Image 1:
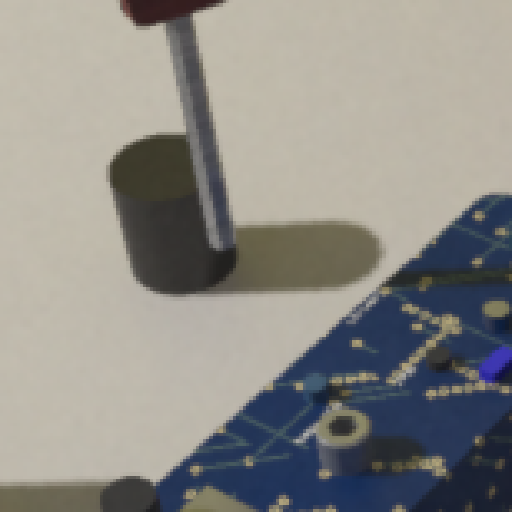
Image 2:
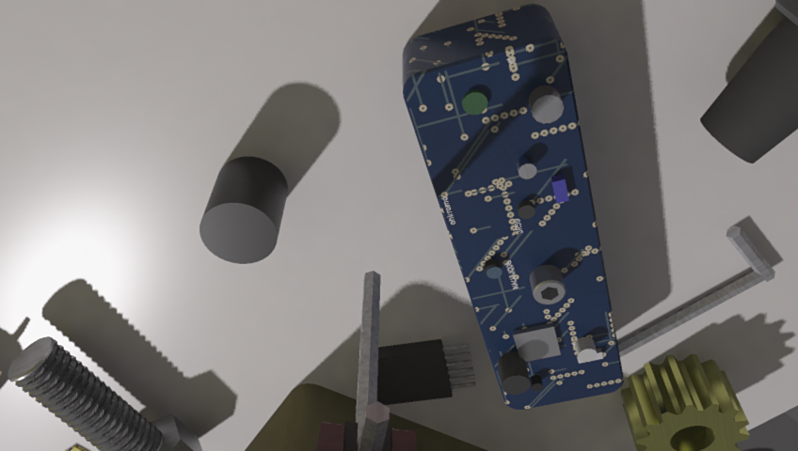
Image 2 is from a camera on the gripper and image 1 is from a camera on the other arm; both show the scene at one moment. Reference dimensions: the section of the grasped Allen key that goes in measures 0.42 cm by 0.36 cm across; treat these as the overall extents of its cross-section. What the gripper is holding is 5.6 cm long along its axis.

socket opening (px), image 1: (342, 426)
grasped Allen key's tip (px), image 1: (224, 242)
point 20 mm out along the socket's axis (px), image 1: (325, 320)
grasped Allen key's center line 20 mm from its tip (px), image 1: (202, 136)
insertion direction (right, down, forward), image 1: [0.00, 0.69, 0.73]
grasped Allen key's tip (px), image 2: (372, 276)
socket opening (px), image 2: (549, 293)
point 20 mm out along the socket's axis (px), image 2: (565, 355)
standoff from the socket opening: 2.3 mm
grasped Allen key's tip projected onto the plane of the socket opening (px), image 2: (372, 270)
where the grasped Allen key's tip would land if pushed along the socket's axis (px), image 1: (226, 254)

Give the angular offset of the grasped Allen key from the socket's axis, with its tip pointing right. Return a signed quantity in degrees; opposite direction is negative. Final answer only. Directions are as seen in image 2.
0

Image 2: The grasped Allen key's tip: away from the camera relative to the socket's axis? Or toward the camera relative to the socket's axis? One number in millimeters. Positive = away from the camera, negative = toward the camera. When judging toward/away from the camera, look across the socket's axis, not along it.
-12.9

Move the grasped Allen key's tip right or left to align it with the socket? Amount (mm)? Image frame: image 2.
right, 41.0 mm
